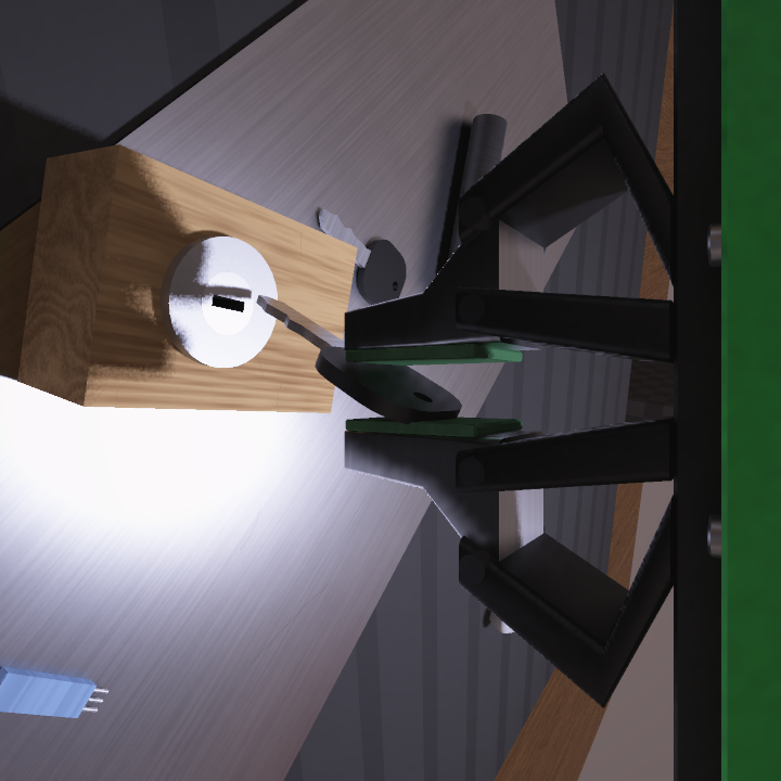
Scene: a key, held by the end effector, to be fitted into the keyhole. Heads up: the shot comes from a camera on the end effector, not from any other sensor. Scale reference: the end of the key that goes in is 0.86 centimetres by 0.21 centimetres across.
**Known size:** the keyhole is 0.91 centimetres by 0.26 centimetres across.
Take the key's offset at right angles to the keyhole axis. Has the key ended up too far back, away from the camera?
Yes
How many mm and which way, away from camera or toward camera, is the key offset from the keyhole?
6.4 mm away from the camera.
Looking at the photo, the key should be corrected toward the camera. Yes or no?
Yes
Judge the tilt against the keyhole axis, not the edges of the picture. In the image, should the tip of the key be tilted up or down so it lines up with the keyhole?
down
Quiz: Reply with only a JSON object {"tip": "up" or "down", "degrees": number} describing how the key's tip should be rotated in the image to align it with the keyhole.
{"tip": "down", "degrees": 19}
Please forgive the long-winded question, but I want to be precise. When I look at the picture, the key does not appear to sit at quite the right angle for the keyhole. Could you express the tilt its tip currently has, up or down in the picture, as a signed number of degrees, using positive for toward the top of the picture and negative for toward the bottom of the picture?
+19°
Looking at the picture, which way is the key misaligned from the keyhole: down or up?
Up
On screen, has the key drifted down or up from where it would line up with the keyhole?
Up
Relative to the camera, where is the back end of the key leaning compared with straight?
Toward the camera
